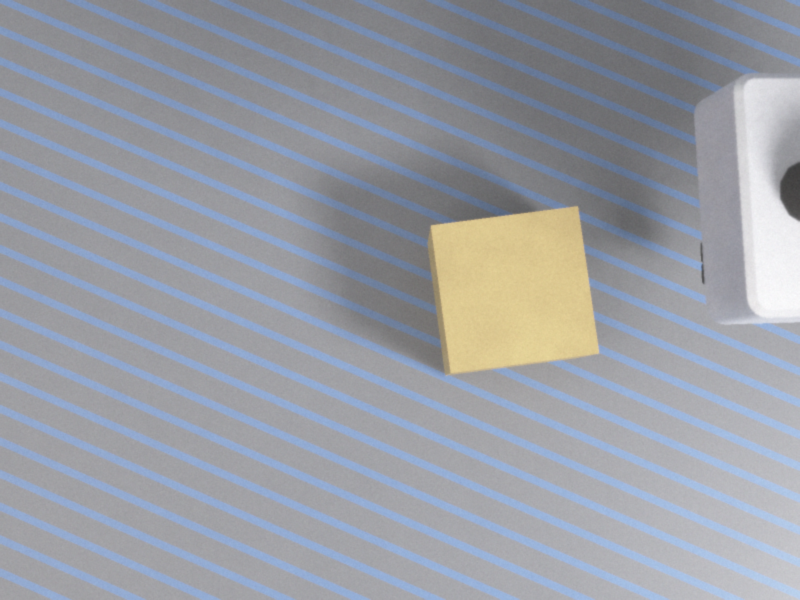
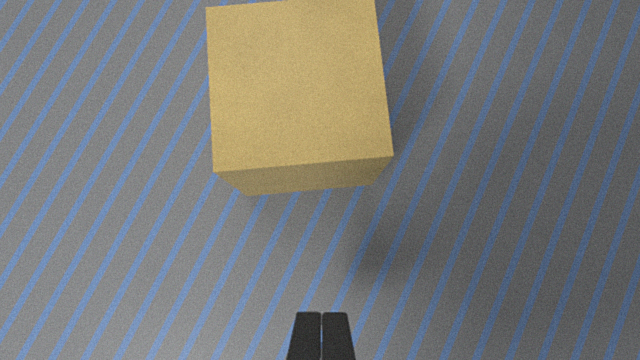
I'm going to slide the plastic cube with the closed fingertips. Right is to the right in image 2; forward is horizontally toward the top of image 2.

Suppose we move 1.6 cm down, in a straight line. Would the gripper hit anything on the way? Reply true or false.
false

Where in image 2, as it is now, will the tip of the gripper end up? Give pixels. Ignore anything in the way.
(321, 326)
